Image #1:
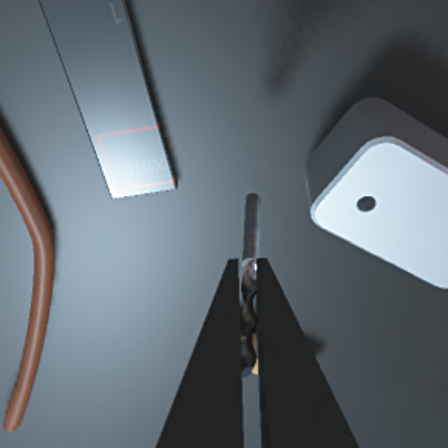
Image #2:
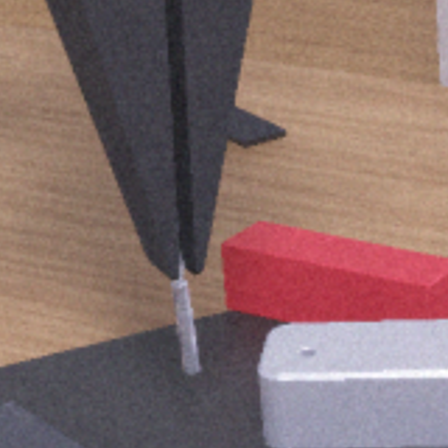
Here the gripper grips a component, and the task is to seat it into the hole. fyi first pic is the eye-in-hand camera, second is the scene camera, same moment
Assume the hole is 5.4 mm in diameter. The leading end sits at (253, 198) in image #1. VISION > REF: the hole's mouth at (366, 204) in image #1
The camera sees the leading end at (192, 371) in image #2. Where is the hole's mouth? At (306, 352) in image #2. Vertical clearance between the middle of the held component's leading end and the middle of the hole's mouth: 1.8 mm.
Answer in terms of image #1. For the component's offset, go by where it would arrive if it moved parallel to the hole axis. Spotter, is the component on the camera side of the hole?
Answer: Yes
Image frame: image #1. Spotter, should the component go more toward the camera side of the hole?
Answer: No
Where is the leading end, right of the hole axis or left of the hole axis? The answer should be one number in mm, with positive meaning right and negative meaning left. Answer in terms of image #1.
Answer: -30.3
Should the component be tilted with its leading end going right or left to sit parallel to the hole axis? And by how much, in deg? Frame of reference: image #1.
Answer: Left, 3°
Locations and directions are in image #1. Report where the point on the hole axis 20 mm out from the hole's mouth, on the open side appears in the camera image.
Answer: (378, 251)
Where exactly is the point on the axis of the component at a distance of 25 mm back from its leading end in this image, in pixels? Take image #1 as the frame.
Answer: (251, 261)
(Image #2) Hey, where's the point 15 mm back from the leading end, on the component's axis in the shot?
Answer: (184, 321)
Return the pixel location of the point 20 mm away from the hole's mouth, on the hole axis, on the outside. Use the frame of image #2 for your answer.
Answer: (301, 284)
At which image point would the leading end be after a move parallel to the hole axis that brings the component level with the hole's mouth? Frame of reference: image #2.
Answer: (192, 377)
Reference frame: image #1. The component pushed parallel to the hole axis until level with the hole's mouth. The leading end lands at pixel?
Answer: (253, 194)
